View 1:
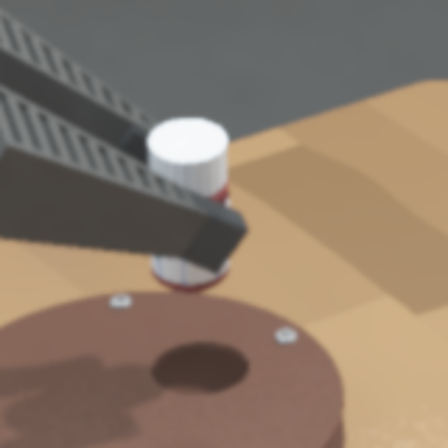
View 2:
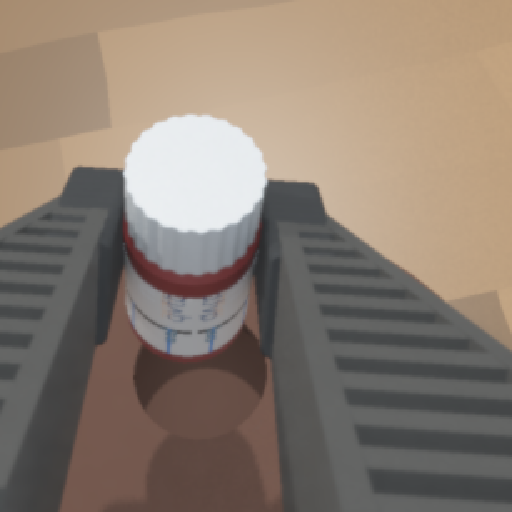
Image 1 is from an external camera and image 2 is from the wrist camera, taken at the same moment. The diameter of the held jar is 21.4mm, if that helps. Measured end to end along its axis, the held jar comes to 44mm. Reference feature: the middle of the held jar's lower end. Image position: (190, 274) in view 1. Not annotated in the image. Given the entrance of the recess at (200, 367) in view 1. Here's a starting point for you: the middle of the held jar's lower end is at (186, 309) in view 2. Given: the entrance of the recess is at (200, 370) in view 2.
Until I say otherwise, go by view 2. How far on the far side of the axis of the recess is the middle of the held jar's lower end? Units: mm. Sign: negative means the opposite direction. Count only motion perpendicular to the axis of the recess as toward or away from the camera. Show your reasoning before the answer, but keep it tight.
View 2: lower end at (186, 309), recess at (200, 370)
View 1: lower end at (190, 274), recess at (200, 367)
Let g be the gap along the axis, d the offset away from view 2's camera, and s the offset to the right in view 2
s ≈ -0.5 mm
In view 2 it looks 10.7 mm out along the axis: 0.39 g + 0.92 d = 10.7
In view 1 it looks 25.6 mm out along the axis: 0.84 g + 0.24 d - 0.48 s = 25.6
Solving: g = 30.6 mm, d = -1.3 mm
=> -1.3
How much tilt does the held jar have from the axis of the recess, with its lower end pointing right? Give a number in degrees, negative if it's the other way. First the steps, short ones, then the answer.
Lower end at (186, 309)
30 mm back along its center line: (192, 221)
If it were straight, that would be at (169, 220)
The difference has a component of 21.9 px right
At about 6.45 px/mm, that's 21.9 / 6.45 = 3.4 mm
Its upper end leans asin(3.4 / 30) = 7° that way, so its lower end points left
=> -7
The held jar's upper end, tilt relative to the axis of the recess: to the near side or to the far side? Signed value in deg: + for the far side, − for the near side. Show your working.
Lower end at (186, 309)
30 mm back along its center line: (192, 221)
If it were straight, that would be at (169, 220)
The difference has a component of 4.0 px to the near side
At about 5.54 px/mm, that's 4.0 / 5.54 = 0.7 mm
Its upper end leans asin(0.7 / 30) = 1° that way, so its lower end points to the far side
=> -1
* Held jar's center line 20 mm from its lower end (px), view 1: (189, 214)
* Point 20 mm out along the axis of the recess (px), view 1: (197, 306)
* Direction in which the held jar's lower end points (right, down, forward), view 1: [-0.01, 0.85, 0.53]
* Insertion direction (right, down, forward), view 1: [0.02, 0.90, 0.44]
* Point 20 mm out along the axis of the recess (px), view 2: (192, 327)
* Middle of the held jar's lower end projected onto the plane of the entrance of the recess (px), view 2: (198, 376)
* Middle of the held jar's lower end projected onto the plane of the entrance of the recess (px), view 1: (195, 368)
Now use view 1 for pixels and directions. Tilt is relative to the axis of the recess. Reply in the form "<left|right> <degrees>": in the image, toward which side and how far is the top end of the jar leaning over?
right 2
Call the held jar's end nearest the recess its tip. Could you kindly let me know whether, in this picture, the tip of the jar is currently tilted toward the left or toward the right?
The tip is tilted toward the left.
